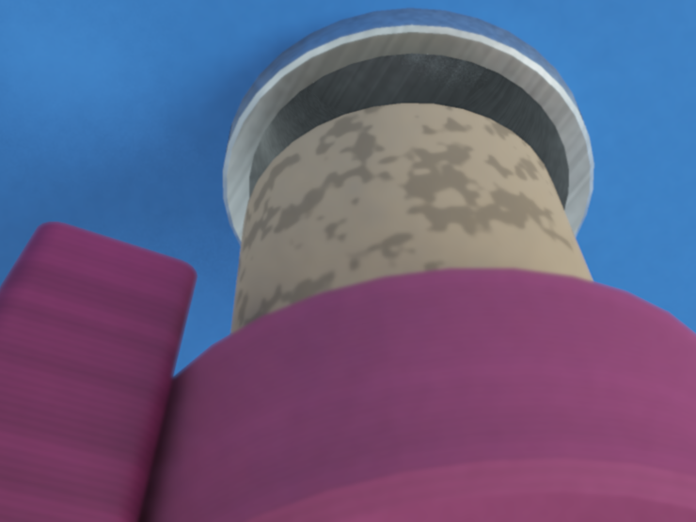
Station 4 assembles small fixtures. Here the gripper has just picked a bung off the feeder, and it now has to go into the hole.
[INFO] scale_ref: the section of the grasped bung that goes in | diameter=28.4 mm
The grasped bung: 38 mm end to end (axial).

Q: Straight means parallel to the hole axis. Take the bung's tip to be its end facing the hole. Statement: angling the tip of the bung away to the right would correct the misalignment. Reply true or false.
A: true
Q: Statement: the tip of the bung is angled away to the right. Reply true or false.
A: false
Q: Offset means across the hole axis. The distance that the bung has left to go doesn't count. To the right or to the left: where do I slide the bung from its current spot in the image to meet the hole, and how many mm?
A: To the right, 0.9 mm
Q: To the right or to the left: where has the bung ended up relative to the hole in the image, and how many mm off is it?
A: To the left, 0.9 mm
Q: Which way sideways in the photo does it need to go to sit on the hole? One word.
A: right
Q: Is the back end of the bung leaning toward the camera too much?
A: No
